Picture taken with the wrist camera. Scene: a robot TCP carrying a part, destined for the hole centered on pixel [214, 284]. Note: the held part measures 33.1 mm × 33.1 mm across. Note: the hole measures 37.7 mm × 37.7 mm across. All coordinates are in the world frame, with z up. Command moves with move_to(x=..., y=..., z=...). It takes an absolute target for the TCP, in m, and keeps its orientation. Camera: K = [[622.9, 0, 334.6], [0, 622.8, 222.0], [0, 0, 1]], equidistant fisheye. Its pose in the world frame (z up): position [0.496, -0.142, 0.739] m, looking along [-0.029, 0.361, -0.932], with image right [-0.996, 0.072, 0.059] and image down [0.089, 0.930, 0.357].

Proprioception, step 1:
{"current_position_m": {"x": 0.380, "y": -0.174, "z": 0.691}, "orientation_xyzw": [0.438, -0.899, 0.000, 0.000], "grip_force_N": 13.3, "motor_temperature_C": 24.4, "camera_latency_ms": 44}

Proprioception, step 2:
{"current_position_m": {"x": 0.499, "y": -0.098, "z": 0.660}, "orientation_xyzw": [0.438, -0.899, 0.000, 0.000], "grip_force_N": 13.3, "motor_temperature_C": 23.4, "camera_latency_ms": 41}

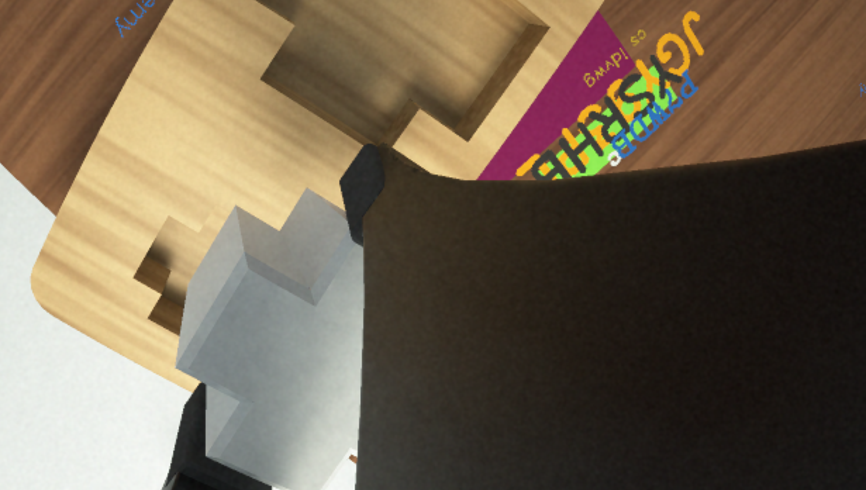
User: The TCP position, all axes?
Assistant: {"x": 0.499, "y": -0.098, "z": 0.660}
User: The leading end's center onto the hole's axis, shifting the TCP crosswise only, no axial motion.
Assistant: move_to(x=0.521, y=-0.079, z=0.660)
